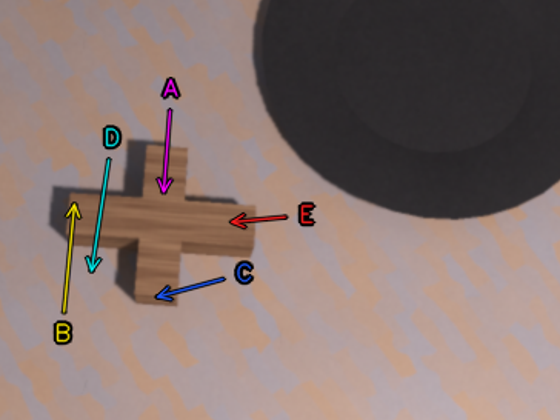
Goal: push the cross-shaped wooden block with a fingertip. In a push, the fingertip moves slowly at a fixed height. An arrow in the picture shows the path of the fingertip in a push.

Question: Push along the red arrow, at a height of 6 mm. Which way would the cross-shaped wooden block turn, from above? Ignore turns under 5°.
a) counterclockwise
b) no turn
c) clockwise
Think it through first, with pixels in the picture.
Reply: The push goes from [285, 217] to [232, 222].
In the picture, it goes mostly left.
The center of mass is at [162, 226].
The push's line passes through the center of mass.
Pushing left, through the center of mass, slides it with almost no turn.
Answer: b
